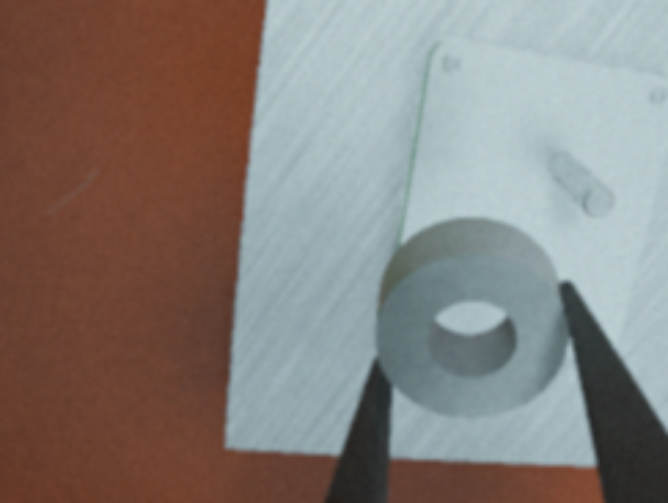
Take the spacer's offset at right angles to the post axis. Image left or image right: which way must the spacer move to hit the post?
Image right
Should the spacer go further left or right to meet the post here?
right
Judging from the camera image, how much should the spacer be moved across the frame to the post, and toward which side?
33 mm toward the right
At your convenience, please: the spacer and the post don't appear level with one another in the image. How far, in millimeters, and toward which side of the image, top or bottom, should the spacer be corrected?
Toward the top, 6 mm
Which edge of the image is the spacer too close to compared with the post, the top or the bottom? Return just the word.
bottom
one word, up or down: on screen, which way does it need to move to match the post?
up
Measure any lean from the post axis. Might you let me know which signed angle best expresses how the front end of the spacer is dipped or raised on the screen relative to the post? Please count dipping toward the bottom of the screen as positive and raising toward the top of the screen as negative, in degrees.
-6°
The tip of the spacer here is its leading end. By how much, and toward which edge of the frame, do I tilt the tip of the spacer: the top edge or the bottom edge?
6° toward the bottom edge
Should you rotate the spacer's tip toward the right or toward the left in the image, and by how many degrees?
Toward the left, 9°
